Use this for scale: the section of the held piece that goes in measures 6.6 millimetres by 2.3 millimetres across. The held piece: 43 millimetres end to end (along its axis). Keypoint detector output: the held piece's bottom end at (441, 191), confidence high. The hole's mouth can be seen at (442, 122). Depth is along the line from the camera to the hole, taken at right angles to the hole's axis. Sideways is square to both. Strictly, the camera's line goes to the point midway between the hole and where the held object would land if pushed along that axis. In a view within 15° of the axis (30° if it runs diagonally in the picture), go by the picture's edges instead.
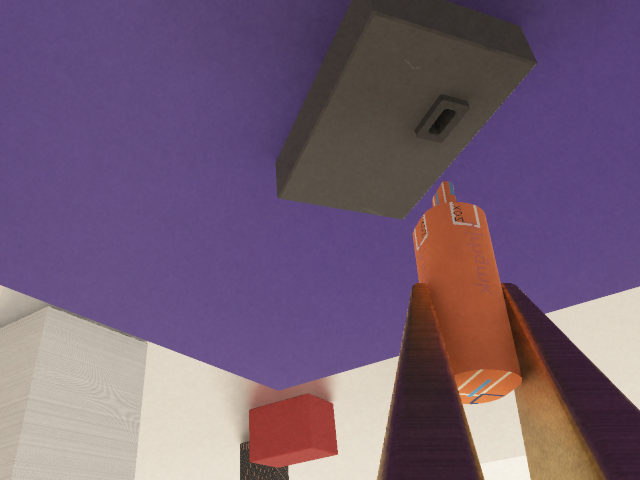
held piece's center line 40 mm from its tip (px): (474, 372)
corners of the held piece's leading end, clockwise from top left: (443, 180), (453, 181), (440, 202), (430, 200)
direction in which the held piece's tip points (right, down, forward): [0.00, -0.80, 0.60]
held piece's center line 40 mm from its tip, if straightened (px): (491, 376)
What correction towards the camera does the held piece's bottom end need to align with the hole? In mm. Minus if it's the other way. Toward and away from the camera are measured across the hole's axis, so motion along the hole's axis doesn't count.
4
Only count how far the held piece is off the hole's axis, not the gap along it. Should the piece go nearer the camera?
Yes
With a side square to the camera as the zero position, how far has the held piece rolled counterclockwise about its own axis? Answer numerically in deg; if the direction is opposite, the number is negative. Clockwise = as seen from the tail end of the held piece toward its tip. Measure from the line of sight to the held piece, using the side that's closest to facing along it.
-29.7
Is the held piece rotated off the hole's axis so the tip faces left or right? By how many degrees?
right, 3.4°
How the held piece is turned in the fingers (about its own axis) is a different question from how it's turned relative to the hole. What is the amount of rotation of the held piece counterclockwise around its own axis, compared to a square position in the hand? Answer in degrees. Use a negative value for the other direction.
-12.9
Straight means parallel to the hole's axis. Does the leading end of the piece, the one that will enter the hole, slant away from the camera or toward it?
away
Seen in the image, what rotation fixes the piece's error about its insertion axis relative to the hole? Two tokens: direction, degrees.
clockwise 8.4
